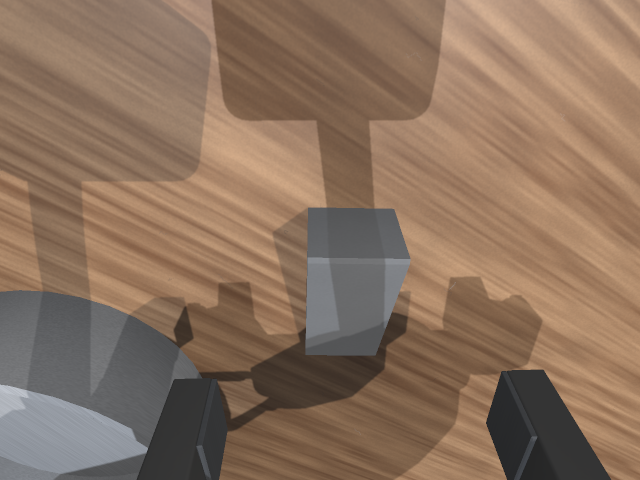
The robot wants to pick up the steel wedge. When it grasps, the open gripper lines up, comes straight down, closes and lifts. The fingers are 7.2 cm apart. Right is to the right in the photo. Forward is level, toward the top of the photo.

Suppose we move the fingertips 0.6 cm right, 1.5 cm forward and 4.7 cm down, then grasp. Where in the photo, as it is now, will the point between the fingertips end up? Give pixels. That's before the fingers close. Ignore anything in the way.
(363, 253)

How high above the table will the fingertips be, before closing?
0.7 cm

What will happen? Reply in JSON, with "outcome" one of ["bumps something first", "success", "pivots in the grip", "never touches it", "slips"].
{"outcome": "success"}
